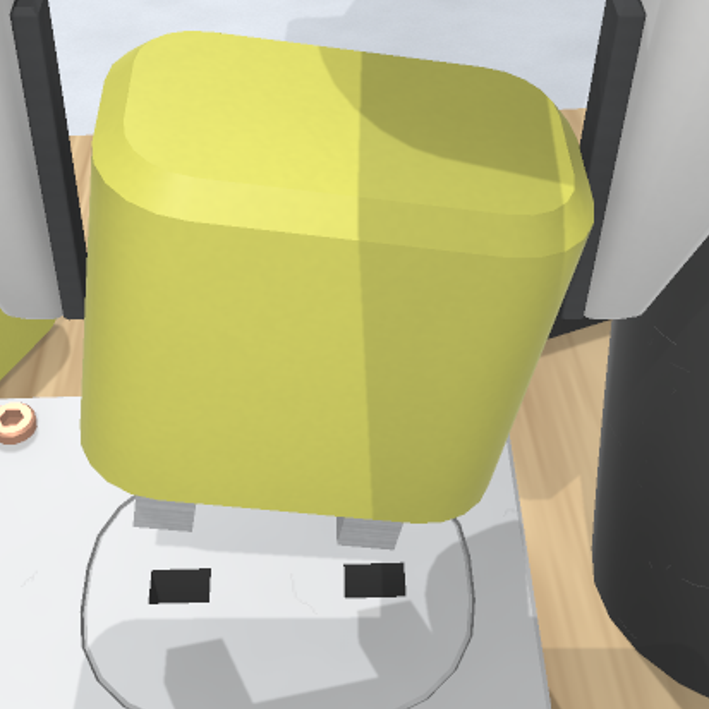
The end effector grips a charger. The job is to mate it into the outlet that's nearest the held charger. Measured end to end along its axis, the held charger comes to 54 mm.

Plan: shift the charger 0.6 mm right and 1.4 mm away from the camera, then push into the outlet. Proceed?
Not yet. That move goes the wrong way. Swing the charger's back end 11° left, pivoting on its tip. Move the charger 0.6 mm right and 1.4 mm towards the camera. Then push it straight in.
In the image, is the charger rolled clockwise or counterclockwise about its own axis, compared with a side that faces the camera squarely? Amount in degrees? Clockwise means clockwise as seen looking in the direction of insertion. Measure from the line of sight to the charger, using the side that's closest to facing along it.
9° counterclockwise
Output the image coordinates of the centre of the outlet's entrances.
(277, 583)
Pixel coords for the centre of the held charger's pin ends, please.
(264, 526)
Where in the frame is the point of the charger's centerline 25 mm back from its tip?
(298, 369)
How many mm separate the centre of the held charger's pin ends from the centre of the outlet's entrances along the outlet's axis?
8.8 mm
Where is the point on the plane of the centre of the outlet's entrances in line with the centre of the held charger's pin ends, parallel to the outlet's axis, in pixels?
(270, 573)
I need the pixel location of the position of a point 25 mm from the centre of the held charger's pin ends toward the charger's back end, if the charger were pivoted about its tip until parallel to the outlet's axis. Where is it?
(245, 367)
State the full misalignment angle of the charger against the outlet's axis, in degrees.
11
